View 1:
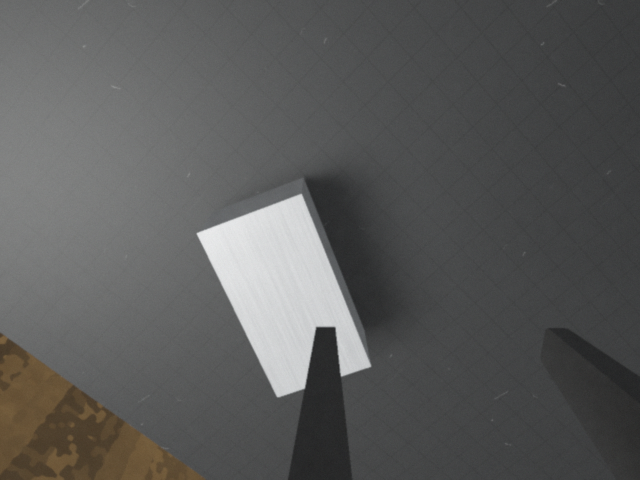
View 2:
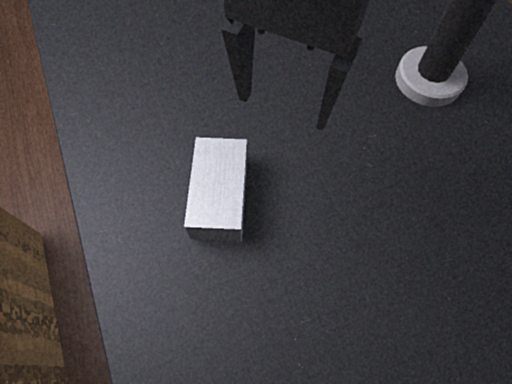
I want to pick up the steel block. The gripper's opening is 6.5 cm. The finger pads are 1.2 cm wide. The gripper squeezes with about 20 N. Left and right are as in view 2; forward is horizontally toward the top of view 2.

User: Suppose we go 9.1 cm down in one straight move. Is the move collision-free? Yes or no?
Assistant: Yes
